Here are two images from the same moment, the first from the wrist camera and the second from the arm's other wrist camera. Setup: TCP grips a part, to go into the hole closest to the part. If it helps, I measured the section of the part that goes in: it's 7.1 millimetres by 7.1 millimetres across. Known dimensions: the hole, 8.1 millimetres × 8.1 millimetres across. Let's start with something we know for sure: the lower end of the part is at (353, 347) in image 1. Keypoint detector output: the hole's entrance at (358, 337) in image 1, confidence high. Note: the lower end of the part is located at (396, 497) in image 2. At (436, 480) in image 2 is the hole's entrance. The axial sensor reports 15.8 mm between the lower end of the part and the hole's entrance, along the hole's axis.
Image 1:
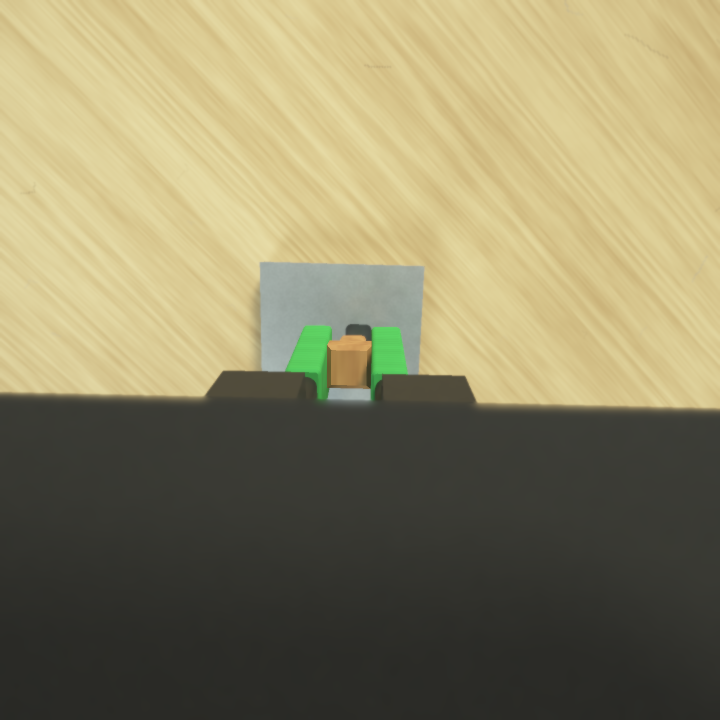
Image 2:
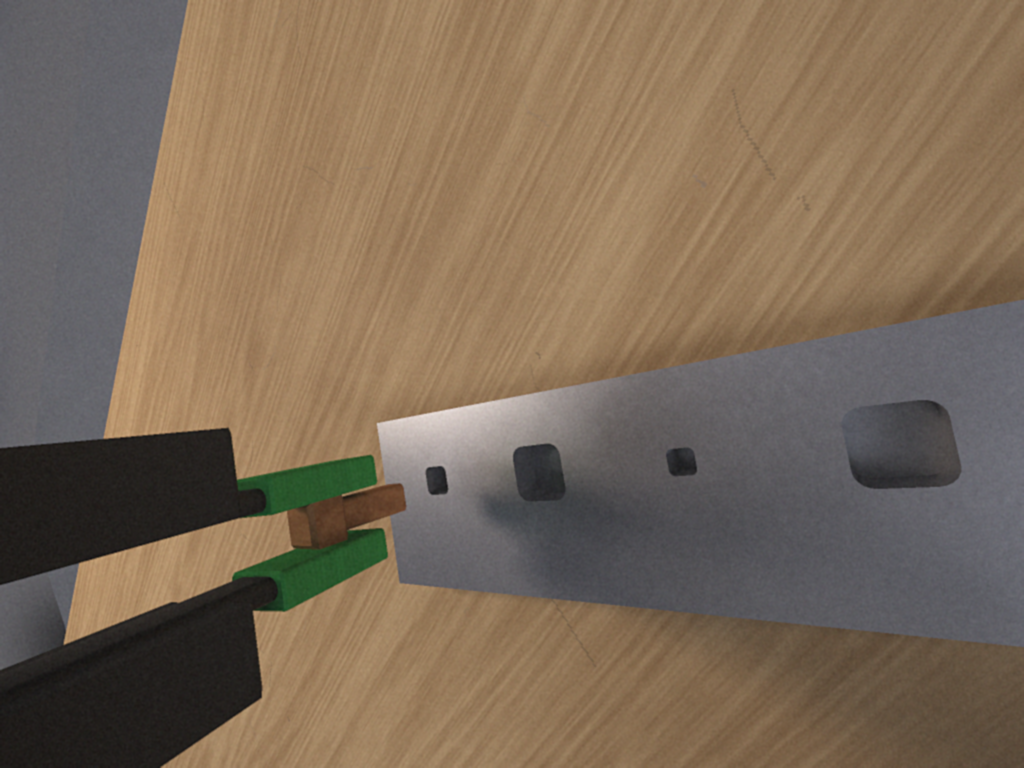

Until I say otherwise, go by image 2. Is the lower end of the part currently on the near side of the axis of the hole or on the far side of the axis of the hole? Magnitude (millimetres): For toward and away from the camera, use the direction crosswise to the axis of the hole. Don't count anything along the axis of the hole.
0 mm

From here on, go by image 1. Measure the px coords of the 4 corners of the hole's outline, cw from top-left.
(345, 323), (371, 324), (370, 350), (345, 349)

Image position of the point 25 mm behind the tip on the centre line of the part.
(349, 366)

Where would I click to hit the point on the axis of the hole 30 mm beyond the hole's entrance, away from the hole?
(355, 356)

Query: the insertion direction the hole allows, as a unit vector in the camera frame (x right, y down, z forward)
[0.02, -0.21, 0.98]

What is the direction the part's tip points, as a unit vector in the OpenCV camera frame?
[0.02, -0.20, 0.98]

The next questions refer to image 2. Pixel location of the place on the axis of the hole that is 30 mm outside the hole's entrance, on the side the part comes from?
(347, 506)

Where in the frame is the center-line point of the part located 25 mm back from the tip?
(305, 524)

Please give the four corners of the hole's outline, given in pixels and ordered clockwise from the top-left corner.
(424, 467), (444, 465), (449, 494), (428, 495)

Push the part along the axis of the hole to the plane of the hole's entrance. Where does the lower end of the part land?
(438, 484)

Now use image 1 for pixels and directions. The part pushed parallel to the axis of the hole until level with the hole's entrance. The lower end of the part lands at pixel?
(354, 338)

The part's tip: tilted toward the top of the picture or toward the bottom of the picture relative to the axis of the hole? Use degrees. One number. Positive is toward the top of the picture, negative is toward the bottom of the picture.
-1
